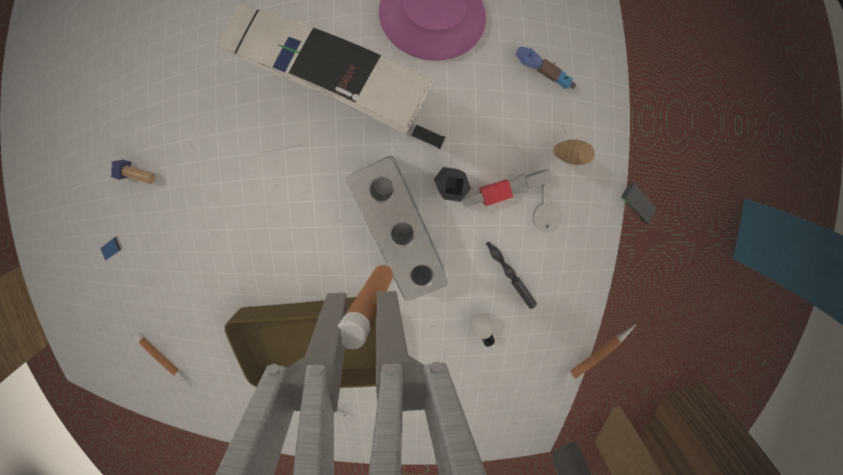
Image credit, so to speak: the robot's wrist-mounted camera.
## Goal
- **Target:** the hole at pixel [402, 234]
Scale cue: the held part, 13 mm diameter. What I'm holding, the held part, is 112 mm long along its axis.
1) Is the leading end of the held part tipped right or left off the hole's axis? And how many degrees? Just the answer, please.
right, 6°
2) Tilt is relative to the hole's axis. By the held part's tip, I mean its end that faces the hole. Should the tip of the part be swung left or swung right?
It should be swung left.
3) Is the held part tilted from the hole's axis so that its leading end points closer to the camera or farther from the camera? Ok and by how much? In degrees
farther, 4°
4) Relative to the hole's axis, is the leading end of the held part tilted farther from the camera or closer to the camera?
farther
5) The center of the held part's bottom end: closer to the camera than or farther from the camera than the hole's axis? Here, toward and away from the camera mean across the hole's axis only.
farther
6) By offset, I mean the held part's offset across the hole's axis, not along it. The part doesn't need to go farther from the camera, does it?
No, it doesn't.
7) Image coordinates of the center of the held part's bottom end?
(389, 262)
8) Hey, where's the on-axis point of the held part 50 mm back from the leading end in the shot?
(377, 285)
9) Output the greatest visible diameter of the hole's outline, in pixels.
23 px
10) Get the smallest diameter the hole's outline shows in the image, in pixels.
22 px
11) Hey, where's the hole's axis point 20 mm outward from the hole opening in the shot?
(402, 242)
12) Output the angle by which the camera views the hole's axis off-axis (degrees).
16°
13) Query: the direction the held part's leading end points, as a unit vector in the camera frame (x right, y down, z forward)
[0.15, -0.22, 0.96]
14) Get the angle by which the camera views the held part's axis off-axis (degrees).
18°
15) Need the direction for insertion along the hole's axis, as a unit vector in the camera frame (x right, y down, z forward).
[0.05, -0.31, 0.95]
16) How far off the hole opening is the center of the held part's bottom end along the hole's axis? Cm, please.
Hard to tell from this far: probably 0.50 to 3.10 cm. A closer look would help.
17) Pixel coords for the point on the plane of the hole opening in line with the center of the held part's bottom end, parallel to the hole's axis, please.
(391, 251)
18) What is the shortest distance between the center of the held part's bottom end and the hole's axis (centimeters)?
1.62 cm
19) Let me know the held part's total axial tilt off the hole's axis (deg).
7°
